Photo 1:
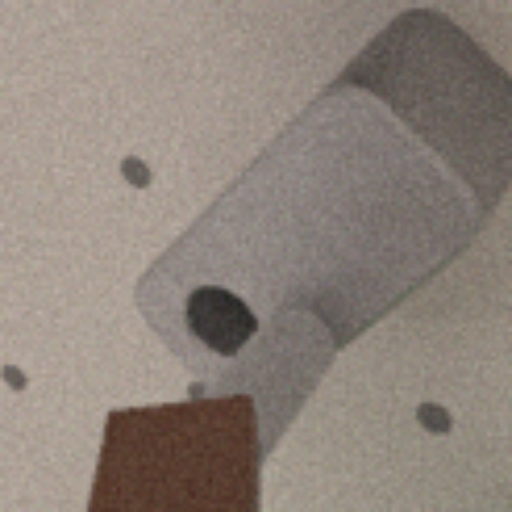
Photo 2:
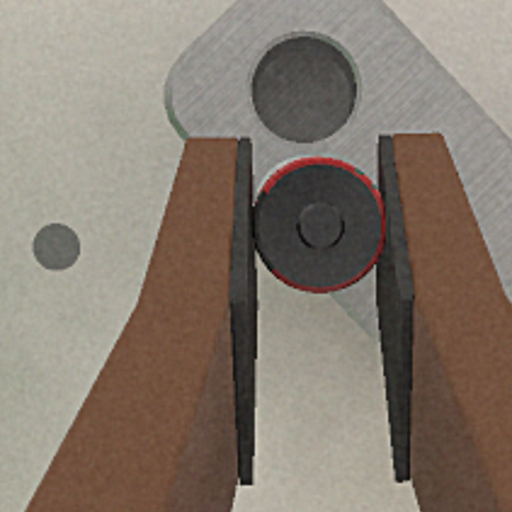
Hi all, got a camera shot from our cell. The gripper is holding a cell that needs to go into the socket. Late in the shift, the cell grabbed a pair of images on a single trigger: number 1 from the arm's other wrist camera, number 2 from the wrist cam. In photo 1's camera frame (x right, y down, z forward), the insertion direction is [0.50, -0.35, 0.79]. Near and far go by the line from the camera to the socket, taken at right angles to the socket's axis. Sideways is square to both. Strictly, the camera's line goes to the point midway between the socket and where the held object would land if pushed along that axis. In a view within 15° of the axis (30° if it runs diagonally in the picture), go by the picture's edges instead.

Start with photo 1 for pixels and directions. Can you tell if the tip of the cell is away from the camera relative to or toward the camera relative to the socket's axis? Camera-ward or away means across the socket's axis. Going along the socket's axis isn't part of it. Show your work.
Tip at (300, 339), socket at (221, 324)
Gap along the axis ≈ 0.3 mm
Pushed straight in, it lands at (301, 338)
Its miss has a component of 41.8 px toward the camera
Scale that way ≈ 5.4 px/mm
Offset = 41.8 / 5.4 = 7.7 mm
Answer: toward

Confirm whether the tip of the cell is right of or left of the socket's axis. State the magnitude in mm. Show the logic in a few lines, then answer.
Tip at (300, 339), socket at (221, 324)
Gap along the axis ≈ 0.3 mm
Pushed straight in, it lands at (301, 338)
Its miss has a component of 71.5 px right
Scale that way ≈ 7.6 px/mm
Offset = 71.5 / 7.6 = 9.4 mm
Answer: 9.4 mm right
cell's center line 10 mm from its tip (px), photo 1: (268, 382)
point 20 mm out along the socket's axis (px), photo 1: (147, 411)
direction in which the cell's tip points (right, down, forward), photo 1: [0.49, -0.33, 0.81]
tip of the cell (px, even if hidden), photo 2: (304, 205)
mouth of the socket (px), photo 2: (304, 89)
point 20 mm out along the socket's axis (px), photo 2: (304, 77)
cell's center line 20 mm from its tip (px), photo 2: (310, 213)
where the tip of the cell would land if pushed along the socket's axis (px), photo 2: (304, 205)

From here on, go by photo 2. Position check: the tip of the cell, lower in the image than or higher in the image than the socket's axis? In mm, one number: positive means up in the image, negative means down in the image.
-12.2
